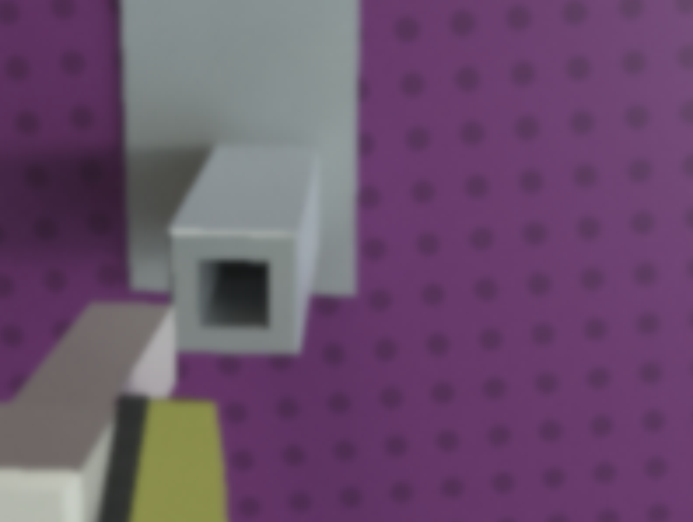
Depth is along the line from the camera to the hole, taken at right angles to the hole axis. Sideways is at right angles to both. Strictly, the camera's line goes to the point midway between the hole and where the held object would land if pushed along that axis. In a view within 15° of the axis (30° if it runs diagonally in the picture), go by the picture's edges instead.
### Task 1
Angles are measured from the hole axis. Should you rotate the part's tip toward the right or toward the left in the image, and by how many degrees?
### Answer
Toward the left, 2°

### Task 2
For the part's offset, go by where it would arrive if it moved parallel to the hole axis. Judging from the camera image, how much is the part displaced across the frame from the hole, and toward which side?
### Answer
7.9 mm toward the left
